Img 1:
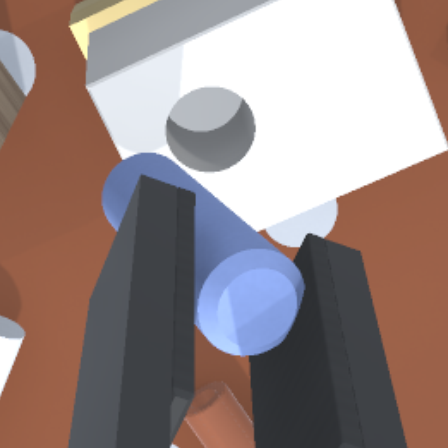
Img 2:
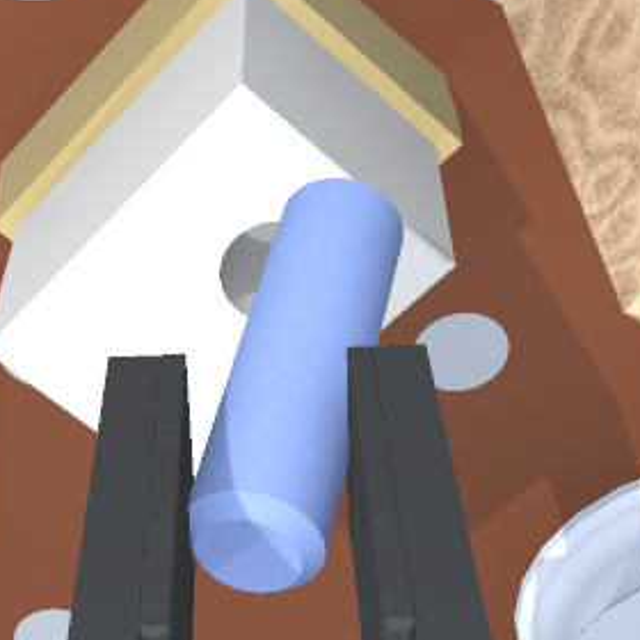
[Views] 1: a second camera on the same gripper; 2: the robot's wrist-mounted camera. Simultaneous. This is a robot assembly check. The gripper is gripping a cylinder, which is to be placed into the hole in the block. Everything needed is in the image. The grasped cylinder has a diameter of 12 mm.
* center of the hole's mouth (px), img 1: (210, 130)
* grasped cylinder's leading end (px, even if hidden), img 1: (141, 192)
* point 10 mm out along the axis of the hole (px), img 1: (216, 154)
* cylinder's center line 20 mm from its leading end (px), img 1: (186, 237)
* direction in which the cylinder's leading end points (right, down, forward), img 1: [-0.27, -0.34, 0.90]
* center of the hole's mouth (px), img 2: (279, 274)
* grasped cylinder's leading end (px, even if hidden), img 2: (345, 218)
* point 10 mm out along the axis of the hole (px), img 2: (278, 324)
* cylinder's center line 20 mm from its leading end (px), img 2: (305, 355)
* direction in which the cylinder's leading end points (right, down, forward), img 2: [0.25, -0.71, 0.66]
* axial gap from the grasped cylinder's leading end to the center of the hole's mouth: 6.3 mm
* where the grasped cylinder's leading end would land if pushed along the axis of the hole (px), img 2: (343, 188)
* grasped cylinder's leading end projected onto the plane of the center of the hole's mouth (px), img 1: (140, 176)
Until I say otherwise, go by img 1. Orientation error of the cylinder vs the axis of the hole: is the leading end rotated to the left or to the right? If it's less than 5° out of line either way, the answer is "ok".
left
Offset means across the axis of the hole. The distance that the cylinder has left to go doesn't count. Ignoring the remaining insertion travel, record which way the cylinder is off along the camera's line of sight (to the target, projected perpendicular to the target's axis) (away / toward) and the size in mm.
Away, 5.2 mm
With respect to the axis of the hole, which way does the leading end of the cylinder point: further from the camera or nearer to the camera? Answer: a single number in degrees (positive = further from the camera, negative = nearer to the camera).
3
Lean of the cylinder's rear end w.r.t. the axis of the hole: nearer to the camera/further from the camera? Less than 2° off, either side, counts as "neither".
nearer
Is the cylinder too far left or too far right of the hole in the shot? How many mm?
Left, 10.5 mm
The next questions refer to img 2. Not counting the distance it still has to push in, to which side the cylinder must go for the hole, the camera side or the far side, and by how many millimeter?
To the far side, 9.6 mm.
